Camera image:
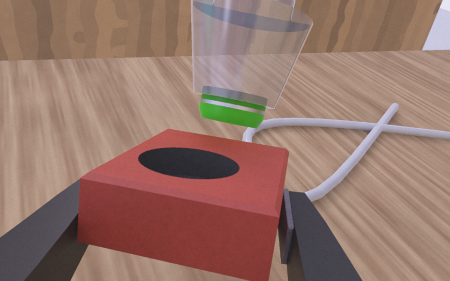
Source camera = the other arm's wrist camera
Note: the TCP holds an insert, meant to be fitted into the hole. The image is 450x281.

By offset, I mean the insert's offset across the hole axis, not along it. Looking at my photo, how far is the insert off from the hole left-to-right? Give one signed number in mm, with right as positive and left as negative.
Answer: +10.3 mm
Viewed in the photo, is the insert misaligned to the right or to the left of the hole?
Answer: Right
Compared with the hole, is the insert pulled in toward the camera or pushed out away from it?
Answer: Pushed out
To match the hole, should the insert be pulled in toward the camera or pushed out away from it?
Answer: Pulled in
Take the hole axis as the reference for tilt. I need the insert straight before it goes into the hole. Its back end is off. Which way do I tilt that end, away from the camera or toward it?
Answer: Toward the camera.
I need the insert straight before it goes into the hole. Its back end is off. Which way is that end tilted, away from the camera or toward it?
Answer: Away from the camera.
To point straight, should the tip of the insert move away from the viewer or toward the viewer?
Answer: away
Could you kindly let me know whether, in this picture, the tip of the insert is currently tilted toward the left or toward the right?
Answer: The tip is tilted toward the left.
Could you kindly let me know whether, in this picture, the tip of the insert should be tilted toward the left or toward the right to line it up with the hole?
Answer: The tip should be tilted toward the right.
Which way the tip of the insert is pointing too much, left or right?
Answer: It points too much to the left.
